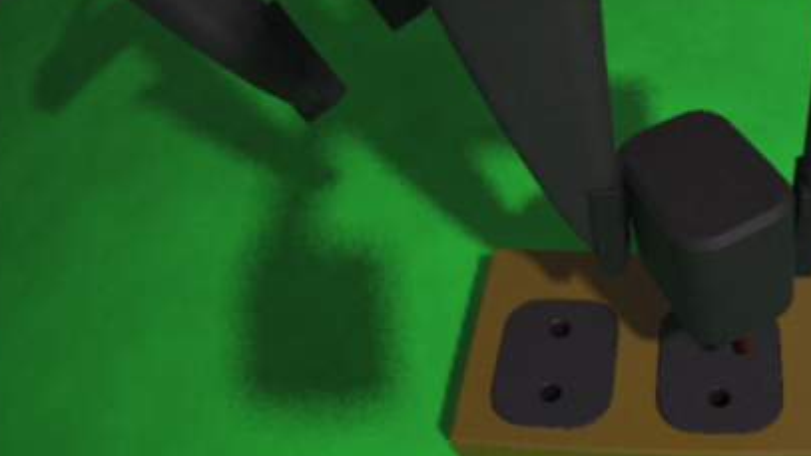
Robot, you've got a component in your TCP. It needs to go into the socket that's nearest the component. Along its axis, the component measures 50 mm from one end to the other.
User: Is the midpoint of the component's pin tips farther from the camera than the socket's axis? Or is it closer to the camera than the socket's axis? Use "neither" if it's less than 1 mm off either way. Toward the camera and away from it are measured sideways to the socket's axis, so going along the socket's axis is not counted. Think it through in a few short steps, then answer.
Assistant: Bottom at (720, 319), socket at (719, 364)
Gap along the axis ≈ 13.5 mm
Pushed straight in, it lands at (719, 349)
Its miss has a component of 14.4 px farther from the camera
Scale that way ≈ 3.38 px/mm
Offset = 14.4 / 3.38 = 4.3 mm
So: farther
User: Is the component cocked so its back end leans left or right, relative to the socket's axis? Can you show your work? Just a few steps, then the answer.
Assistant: Bottom at (720, 319)
30 mm back along its center line: (709, 237)
If it were straight, that would be at (724, 236)
The difference has a component of 14.5 px left
At about 4.87 px/mm, that's 14.5 / 4.87 = 3.0 mm
Its back end leans asin(3.0 / 30) = 6° that way, so its bottom points right
So: left
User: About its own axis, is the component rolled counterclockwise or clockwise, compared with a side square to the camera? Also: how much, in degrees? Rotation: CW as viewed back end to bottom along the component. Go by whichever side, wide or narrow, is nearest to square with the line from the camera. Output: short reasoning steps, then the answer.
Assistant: Across its bottom, its midline runs from (713, 323) to (728, 315)
Square to the camera, that would run from (712, 320) to (729, 318)
So it's rolled about 24° counterclockwise
So: 24° counterclockwise
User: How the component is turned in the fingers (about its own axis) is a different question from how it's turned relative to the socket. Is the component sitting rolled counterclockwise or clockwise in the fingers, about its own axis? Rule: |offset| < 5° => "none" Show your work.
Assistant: Across its bottom, its midline runs from (713, 323) to (728, 315)
Square in the fingers, that would run from (712, 320) to (729, 319)
So it's rolled about 30° counterclockwise
So: counterclockwise
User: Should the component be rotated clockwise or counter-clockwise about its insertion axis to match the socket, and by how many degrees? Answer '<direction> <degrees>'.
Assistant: clockwise 30
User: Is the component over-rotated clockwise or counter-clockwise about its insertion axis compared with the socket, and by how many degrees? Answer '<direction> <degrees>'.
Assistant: counter-clockwise 30
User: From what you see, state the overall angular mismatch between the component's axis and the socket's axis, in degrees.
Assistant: 6
